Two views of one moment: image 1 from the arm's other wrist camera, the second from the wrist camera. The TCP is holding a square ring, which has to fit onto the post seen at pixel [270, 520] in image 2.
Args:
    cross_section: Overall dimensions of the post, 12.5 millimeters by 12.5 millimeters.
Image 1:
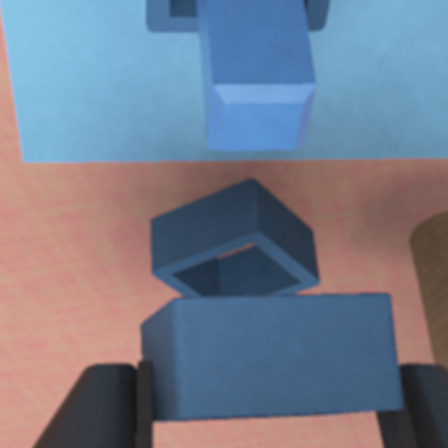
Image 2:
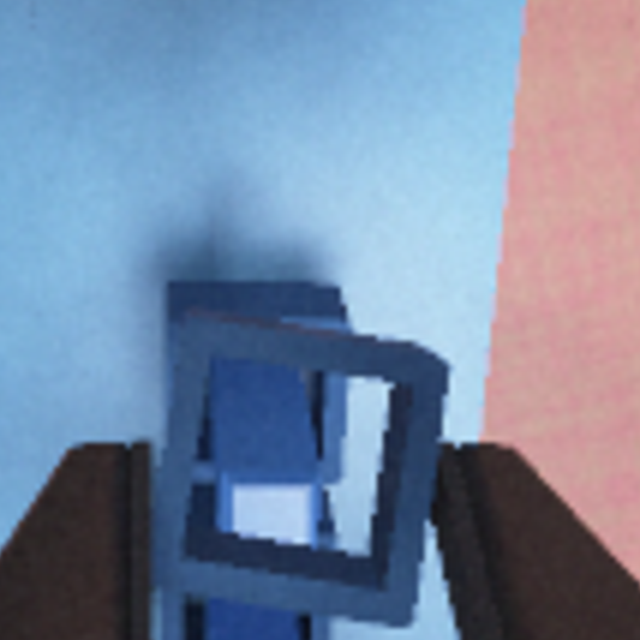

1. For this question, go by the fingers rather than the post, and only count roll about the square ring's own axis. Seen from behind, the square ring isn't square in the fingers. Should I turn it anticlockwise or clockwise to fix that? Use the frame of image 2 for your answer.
anticlockwise

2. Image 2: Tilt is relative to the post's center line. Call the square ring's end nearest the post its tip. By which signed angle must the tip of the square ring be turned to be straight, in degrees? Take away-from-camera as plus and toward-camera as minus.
-21.4°

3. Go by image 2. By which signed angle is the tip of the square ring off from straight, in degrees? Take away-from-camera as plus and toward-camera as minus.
+21.4°

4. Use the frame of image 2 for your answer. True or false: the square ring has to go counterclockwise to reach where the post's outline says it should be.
True.

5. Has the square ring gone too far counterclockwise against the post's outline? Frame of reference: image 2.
No

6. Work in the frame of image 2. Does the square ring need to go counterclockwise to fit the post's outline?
Yes

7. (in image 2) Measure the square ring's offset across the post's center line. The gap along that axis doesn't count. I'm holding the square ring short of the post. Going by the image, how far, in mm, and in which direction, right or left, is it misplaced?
3.2 mm, right

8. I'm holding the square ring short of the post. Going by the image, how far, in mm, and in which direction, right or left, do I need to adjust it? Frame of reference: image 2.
3.2 mm, left

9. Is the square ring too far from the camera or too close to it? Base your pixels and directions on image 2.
Too close to the camera, by 19.4 mm.

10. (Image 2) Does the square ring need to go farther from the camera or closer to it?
Farther from the camera, by 19.4 mm.

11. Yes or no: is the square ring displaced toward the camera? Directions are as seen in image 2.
Yes
